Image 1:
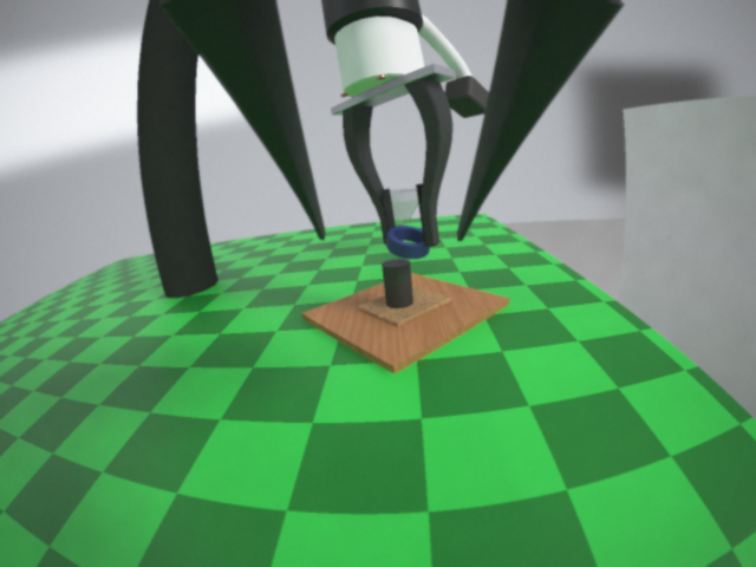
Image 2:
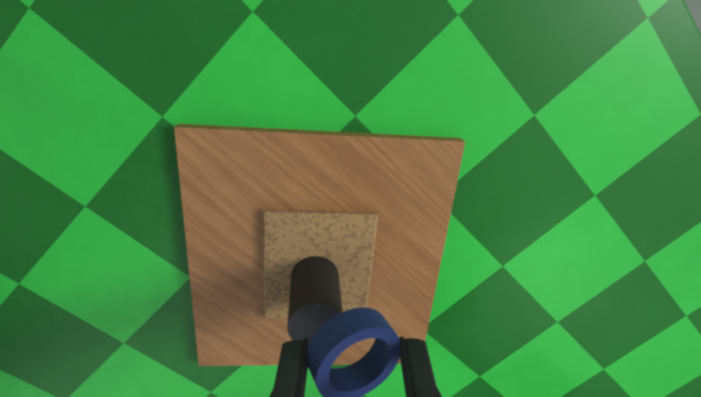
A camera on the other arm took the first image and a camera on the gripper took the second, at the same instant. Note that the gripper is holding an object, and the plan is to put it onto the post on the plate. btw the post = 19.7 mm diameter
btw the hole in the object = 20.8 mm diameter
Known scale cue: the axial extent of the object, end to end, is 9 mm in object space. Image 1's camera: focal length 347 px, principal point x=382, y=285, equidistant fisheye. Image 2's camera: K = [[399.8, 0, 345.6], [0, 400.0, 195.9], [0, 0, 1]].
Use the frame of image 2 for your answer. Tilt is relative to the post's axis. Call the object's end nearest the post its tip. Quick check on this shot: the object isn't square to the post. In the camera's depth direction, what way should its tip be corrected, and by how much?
Away from the camera, 3°

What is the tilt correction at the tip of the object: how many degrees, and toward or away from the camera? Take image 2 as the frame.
3° away from the camera

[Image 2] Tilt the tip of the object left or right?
Right

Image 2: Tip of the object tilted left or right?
Left

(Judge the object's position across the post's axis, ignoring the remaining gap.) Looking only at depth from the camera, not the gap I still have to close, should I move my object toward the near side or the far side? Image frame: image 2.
Toward the far side.

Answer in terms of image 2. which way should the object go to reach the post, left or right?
left

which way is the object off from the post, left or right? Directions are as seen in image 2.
right

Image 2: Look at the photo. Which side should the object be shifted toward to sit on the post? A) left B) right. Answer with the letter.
A
